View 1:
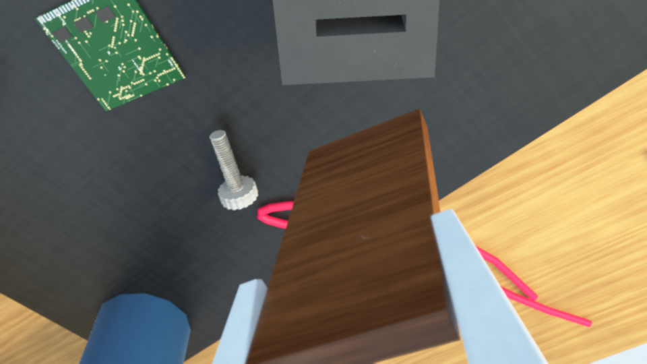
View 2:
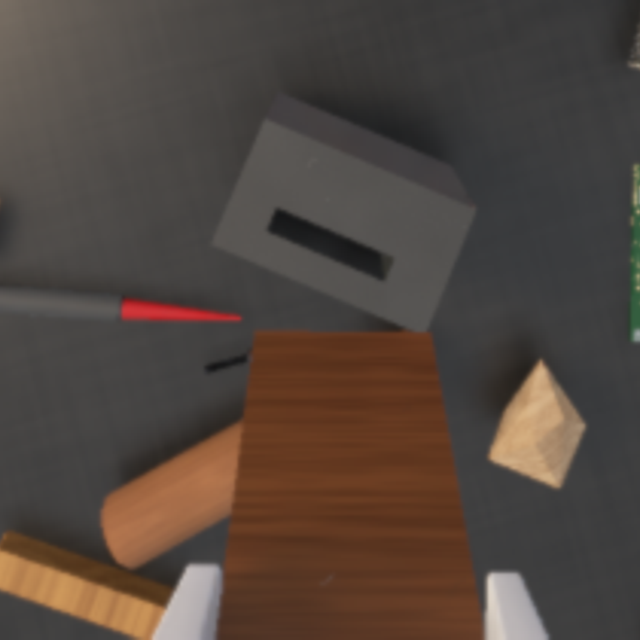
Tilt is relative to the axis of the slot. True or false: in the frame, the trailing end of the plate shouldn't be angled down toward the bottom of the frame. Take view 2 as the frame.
True
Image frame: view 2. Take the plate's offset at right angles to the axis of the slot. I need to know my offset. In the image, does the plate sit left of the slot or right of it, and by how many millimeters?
Right of it, 3 mm
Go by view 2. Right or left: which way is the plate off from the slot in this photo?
It's off to the right.
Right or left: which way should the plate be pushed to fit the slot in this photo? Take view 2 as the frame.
It should be pushed to the left.
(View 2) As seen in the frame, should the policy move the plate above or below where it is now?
Below
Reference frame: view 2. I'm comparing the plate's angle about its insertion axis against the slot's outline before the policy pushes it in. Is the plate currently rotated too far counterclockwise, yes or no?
Yes.
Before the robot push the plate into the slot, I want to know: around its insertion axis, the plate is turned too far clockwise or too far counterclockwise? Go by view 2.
Too far counterclockwise
